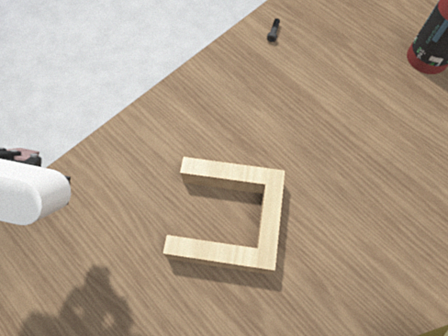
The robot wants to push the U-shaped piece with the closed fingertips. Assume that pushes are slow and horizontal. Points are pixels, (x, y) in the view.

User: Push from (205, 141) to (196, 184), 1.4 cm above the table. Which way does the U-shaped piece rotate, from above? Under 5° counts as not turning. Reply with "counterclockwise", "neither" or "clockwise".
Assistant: counterclockwise
